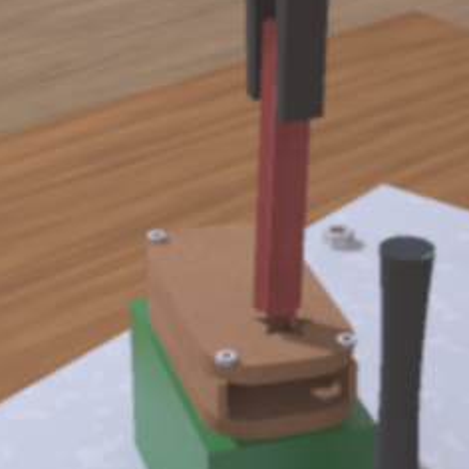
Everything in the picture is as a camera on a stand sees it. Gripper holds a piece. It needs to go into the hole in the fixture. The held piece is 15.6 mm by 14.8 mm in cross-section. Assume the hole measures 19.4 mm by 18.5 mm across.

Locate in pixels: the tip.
(278, 312)
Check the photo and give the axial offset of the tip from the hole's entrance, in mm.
3.9 mm
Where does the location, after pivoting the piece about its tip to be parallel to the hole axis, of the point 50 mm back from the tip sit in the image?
(279, 168)
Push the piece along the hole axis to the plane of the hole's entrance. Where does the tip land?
(277, 323)
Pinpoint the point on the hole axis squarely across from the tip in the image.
(285, 313)
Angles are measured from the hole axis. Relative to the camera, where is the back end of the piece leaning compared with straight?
Away from the camera
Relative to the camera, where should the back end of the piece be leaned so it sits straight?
Toward the camera
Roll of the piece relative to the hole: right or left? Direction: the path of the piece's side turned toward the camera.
right
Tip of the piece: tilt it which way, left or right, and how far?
1.8° to the right
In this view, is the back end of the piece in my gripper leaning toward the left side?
No
